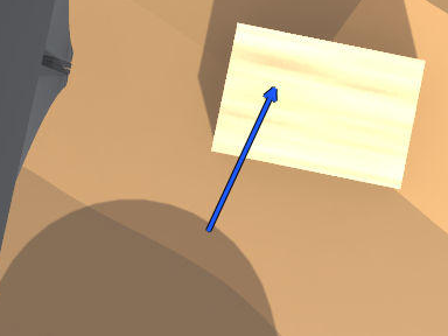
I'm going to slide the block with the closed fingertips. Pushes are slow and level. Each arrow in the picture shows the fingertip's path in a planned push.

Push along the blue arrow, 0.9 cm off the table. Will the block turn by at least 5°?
Yes.
